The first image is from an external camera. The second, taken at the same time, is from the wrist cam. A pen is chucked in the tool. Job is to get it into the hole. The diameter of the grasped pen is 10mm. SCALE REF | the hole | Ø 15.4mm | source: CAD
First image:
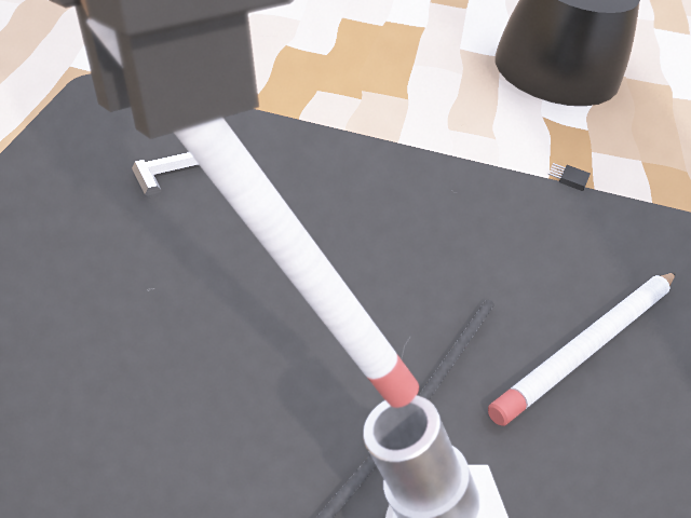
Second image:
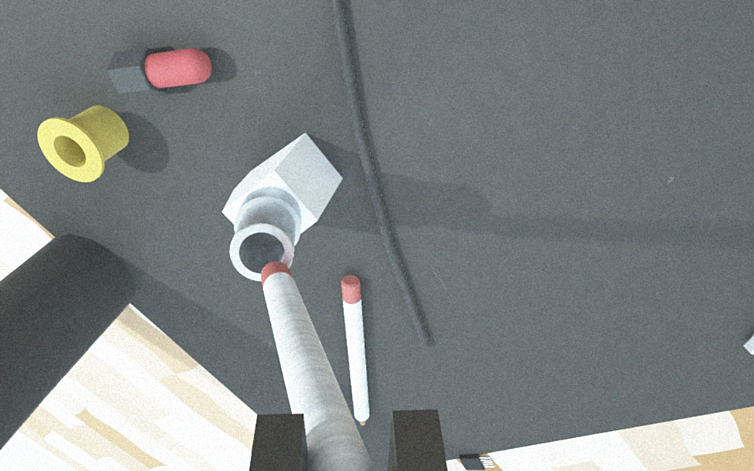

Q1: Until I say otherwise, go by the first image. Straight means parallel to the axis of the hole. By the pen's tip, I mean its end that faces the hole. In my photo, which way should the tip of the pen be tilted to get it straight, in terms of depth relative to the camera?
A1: Away from the camera

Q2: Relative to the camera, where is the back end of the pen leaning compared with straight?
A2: Away from the camera

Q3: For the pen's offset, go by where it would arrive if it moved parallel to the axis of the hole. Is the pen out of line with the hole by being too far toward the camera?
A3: No

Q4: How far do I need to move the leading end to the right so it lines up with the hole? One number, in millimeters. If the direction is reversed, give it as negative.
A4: -4.6

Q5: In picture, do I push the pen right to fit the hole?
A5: No

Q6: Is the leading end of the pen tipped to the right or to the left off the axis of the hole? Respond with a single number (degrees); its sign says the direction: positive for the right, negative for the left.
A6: 9

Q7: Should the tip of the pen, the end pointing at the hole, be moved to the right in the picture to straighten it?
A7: No
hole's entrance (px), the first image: (400, 425)
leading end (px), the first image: (404, 394)
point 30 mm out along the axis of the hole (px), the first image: (365, 353)
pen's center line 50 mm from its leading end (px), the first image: (307, 267)
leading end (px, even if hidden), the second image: (275, 274)
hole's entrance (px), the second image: (261, 253)
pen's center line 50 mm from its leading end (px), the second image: (295, 335)
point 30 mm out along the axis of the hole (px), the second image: (252, 293)
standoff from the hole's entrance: 3.3 mm
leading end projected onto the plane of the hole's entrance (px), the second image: (276, 270)
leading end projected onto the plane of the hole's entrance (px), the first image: (407, 401)
